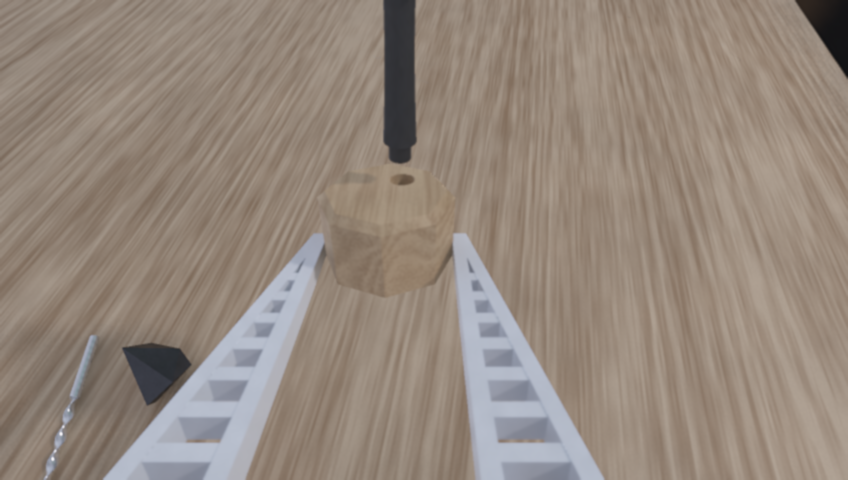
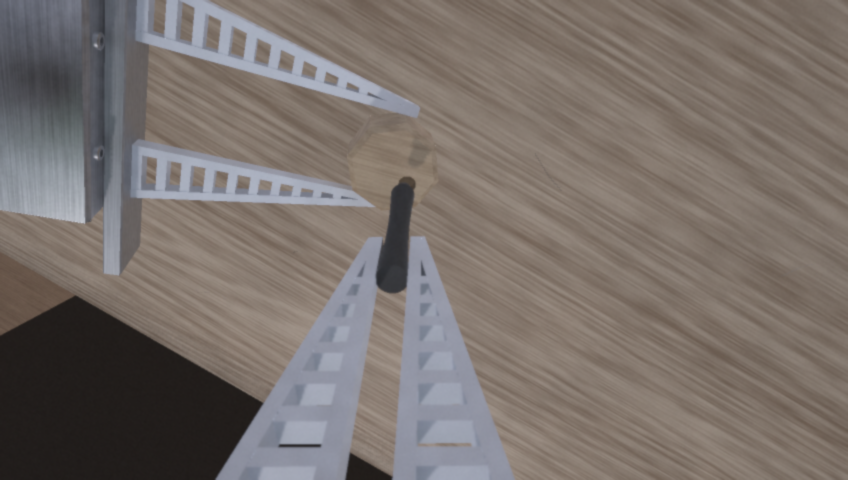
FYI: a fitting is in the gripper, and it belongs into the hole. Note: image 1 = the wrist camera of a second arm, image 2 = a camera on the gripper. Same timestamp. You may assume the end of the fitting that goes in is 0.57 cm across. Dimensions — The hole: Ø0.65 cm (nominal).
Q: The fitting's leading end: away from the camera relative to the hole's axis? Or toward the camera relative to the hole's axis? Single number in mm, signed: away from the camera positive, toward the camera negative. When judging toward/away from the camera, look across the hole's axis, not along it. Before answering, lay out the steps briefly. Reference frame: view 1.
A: View 1: tip at (399, 158), hole at (402, 179)
View 2: tip at (403, 189), hole at (406, 184)
Let g be the gap along the axis, d the offset away from view 1's camera, and s the offset to the right in view 1
s ≈ -0.4 mm
In view 1 it looks 5.2 mm out along the axis: 0.89 g + 0.46 d = 5.2
In view 2 it looks -1.5 mm across the axis (right is positive): 0.93 d - 0.37 s = -1.5
Solving: g = 6.8 mm, d = -1.8 mm
=> -1.8
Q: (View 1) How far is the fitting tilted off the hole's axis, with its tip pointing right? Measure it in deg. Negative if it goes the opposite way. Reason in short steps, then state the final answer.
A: Tip at (399, 158)
30 mm back along its center line: (399, 30)
If it were straight, that would be at (395, 27)
The difference has a component of 3.8 px right
At about 4.81 px/mm, that's 3.8 / 4.81 = 0.8 mm
Its rear end leans asin(0.8 / 30) = 2° that way, so its tip points left
=> -2
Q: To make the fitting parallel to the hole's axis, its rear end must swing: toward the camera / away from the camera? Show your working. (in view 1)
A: If it were straight, the fitting would be seen about 65° from end-on
It's seen about 60° from end-on
Its rear end leans 65 - 60 = 5° toward the camera, so its tip points away from the camera
=> away
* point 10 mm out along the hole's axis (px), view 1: (401, 143)
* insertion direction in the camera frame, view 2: [-0.09, -0.47, 0.88]
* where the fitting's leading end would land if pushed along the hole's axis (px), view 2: (402, 182)
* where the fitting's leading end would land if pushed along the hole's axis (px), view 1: (400, 182)
